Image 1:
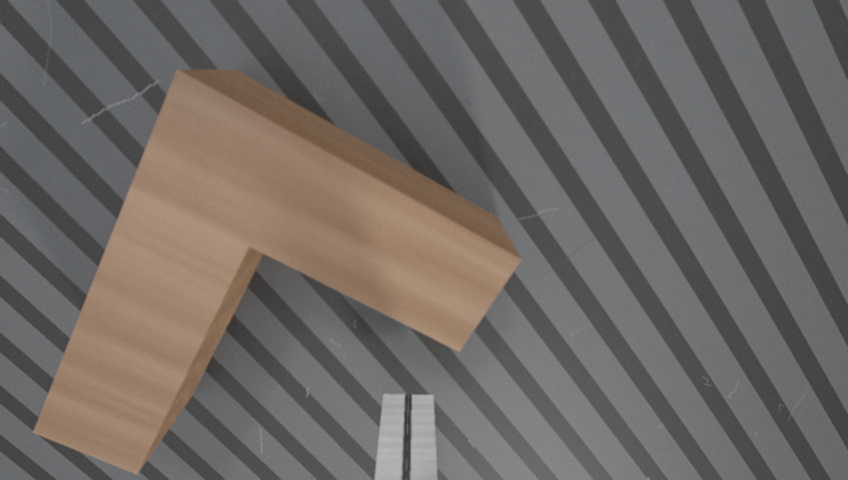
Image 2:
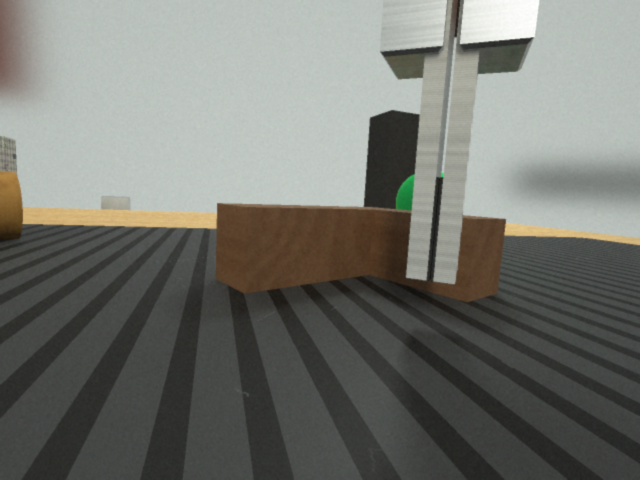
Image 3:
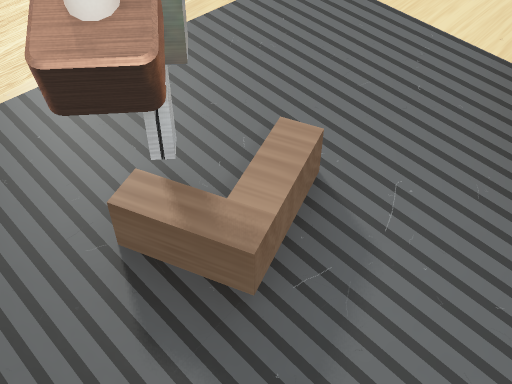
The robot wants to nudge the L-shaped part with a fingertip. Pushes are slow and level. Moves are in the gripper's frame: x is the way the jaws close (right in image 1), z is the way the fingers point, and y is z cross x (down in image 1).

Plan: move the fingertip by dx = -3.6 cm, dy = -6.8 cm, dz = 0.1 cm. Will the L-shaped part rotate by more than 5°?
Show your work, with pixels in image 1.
The push goes from (407, 421) to (245, 154).
In image 1, it goes mostly up.
The center of mass is at (257, 257).
The push's line passes right of the center of mass.
Pushing up, right of the center of mass, turns it counterclockwise.
Answer: Yes
